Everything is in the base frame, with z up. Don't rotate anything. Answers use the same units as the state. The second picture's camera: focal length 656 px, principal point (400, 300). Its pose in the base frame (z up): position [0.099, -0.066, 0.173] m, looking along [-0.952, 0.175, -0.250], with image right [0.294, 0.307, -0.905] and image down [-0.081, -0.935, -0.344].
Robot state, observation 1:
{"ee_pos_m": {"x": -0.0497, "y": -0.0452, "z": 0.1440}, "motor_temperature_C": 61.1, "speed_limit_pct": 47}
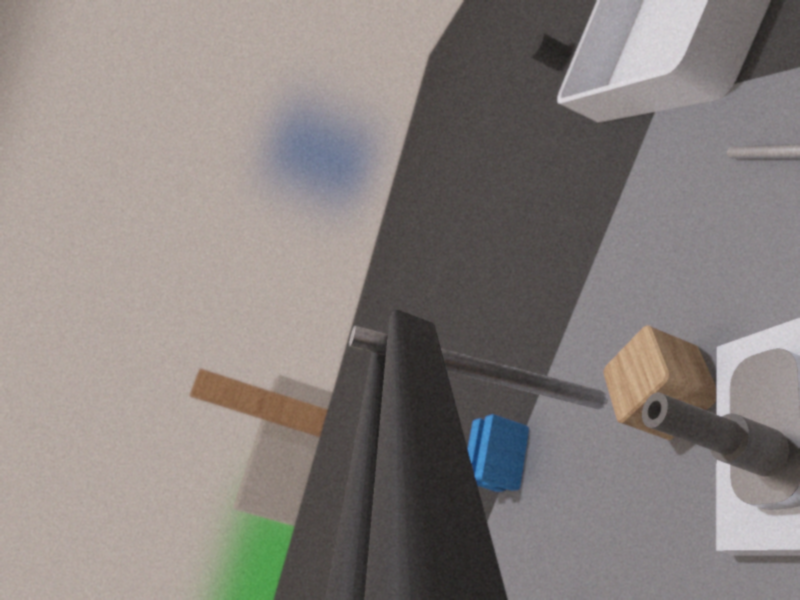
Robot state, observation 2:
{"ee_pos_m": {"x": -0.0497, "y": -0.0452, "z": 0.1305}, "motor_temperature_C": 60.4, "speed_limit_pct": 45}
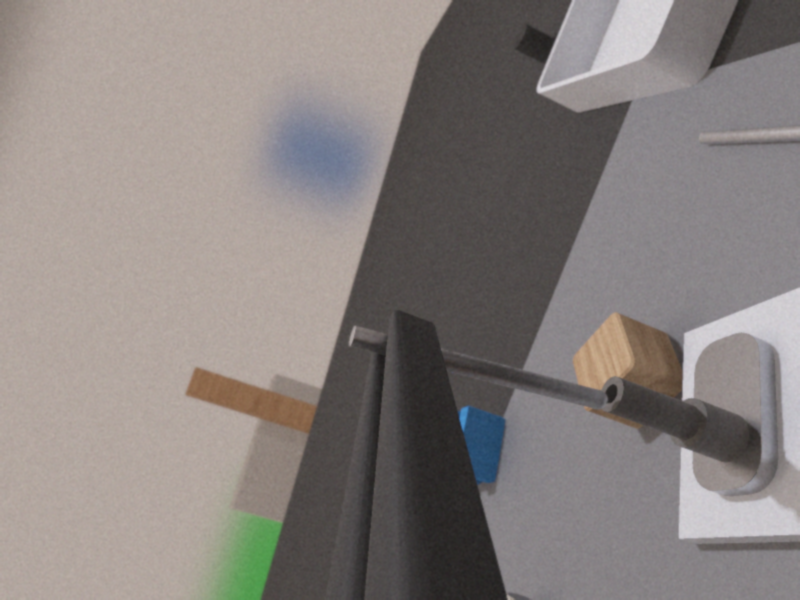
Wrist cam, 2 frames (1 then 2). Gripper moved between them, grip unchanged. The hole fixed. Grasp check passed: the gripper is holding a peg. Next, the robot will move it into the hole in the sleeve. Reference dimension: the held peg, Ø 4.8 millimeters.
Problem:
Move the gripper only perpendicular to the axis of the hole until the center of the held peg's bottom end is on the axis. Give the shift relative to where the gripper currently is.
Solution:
{"x": -0.0026, "y": 0.0027, "z": 0.0000}
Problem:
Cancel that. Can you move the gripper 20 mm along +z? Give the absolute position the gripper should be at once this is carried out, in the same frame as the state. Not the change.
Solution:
{"x": -0.0497, "y": -0.0452, "z": 0.1505}
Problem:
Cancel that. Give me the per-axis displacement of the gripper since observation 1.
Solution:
{"x": 0.0000, "y": 0.0000, "z": -0.0135}
